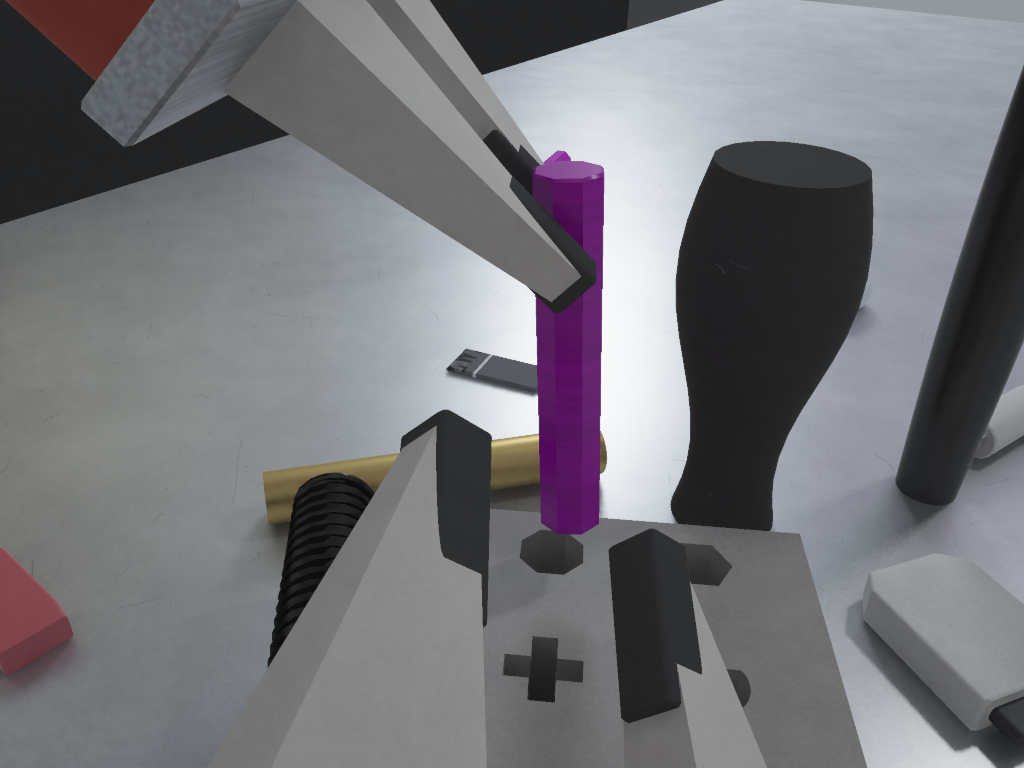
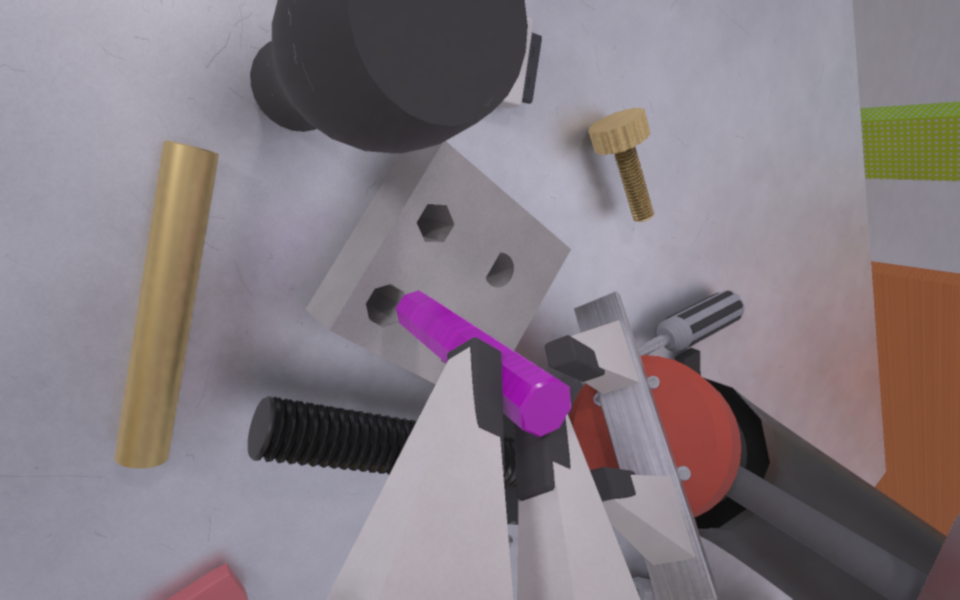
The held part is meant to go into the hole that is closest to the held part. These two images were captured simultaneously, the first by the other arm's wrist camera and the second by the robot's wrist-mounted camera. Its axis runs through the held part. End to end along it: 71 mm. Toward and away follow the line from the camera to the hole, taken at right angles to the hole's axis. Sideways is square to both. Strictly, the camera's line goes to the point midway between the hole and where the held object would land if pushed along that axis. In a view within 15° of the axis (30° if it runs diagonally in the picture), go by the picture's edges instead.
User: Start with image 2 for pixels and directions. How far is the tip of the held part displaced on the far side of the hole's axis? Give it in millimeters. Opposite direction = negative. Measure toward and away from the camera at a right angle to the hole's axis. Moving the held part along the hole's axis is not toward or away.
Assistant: 2.8

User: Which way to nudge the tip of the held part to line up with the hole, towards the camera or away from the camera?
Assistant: towards

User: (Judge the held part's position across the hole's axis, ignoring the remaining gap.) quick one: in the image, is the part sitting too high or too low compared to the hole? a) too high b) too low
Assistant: a

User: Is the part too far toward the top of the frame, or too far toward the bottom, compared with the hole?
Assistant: Too far toward the top

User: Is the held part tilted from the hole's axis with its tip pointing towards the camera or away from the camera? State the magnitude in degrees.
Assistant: away, 2°

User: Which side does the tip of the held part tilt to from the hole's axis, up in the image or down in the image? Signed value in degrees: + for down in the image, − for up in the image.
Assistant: -4
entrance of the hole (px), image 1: (551, 551)
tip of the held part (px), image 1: (570, 517)
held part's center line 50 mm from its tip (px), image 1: (569, 288)
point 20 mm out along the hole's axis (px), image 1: (557, 476)
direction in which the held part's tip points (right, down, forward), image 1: [0.04, 0.87, 0.48]
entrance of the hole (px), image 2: (386, 305)
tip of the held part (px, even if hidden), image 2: (414, 309)
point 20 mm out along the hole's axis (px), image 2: (413, 321)
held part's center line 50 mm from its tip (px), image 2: (494, 369)
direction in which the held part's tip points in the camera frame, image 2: [-0.46, -0.25, 0.85]
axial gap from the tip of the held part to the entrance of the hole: 12.0 mm
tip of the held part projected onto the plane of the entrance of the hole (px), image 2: (398, 301)
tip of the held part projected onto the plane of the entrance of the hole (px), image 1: (566, 561)

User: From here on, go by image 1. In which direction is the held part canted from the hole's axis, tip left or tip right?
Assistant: right

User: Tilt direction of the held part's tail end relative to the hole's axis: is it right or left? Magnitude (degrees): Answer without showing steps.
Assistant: left, 4°

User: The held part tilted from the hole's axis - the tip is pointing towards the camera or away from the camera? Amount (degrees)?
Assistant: towards, 2°

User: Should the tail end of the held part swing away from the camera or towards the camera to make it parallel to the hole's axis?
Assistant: towards
